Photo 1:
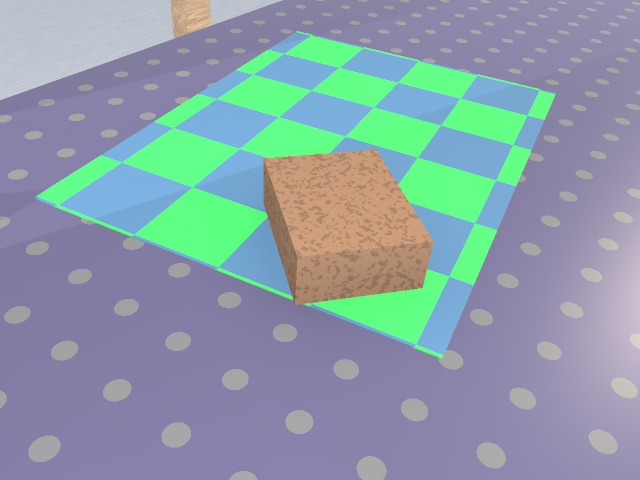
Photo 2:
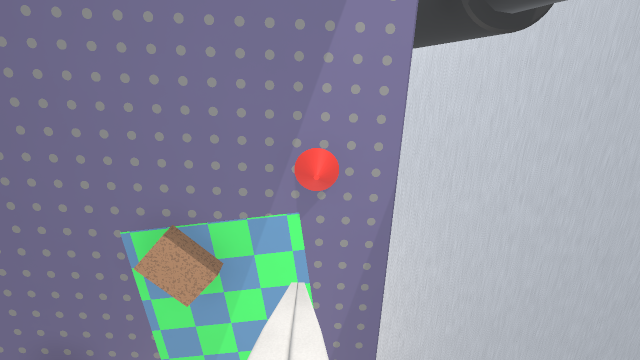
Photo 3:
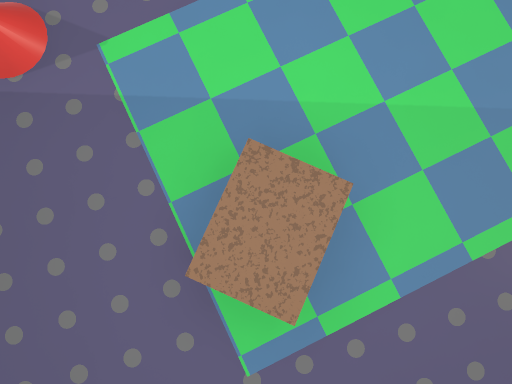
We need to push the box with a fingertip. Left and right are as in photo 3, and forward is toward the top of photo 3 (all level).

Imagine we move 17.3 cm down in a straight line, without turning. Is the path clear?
Yes.
